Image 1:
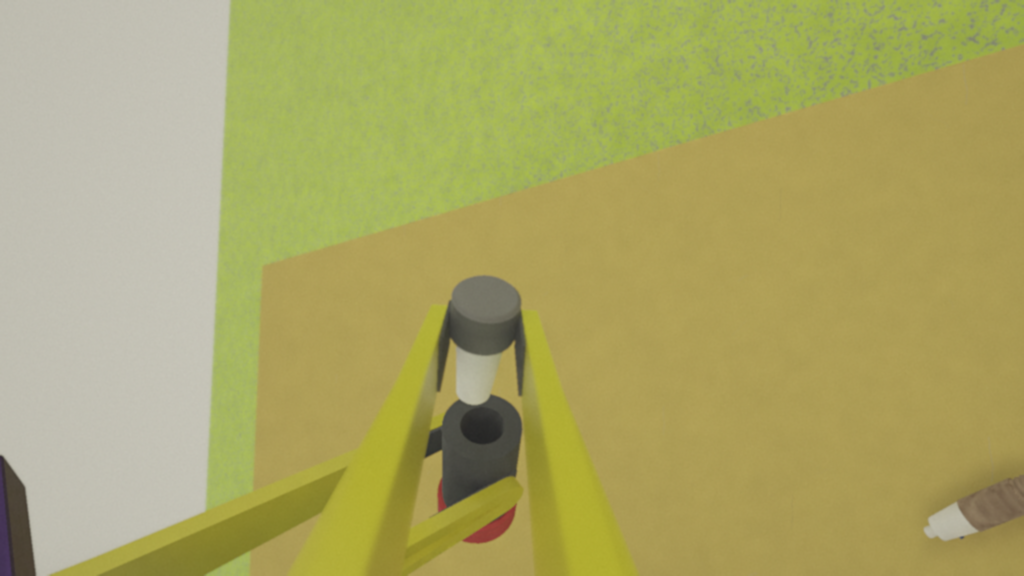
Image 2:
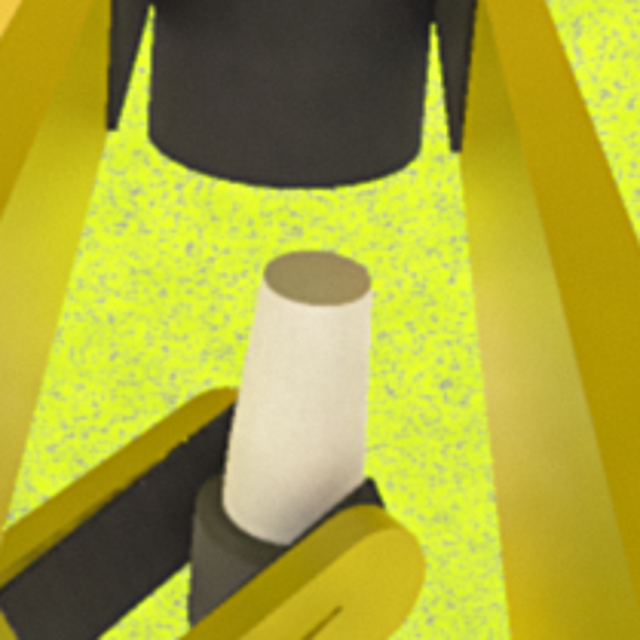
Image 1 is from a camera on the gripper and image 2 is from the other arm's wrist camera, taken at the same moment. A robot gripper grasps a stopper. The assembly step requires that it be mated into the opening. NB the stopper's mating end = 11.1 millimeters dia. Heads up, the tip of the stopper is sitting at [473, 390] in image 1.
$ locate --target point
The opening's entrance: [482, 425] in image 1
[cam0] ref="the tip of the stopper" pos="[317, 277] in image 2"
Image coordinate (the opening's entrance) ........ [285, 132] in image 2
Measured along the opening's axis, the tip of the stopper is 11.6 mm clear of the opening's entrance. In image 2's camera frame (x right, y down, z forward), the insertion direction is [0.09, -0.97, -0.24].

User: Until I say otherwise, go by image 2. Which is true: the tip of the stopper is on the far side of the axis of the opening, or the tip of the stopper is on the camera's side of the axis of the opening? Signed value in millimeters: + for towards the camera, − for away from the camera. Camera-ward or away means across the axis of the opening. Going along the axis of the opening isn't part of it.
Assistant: 1.1

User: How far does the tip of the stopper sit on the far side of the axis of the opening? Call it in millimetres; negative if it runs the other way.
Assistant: -1.1

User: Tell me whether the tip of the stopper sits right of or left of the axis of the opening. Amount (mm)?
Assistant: 3.4 mm right

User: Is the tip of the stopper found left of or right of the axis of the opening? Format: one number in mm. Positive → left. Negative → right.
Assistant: -3.4

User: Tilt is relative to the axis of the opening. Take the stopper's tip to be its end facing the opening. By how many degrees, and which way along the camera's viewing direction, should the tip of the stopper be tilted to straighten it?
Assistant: 3° away from the camera

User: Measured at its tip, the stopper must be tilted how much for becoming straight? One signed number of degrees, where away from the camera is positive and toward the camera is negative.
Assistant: +3°
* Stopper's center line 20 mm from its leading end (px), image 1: [481, 336]
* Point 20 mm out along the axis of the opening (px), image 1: [485, 376]
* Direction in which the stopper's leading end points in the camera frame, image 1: [-0.14, 0.75, 0.65]
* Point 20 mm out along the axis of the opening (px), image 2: [268, 363]
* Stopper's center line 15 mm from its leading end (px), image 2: [298, 439]
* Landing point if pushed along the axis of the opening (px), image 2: [328, 141]
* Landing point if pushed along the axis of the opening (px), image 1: [472, 418]

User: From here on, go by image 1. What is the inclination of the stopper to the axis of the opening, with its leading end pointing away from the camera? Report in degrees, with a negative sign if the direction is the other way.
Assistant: 0

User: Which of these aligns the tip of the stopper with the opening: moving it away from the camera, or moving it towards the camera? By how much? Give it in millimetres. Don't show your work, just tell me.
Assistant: 2.1 mm towards

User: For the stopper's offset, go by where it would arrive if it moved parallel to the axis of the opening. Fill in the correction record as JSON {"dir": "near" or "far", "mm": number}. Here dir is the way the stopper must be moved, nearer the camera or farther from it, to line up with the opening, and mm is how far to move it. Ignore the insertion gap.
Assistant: {"dir": "near", "mm": 2.1}
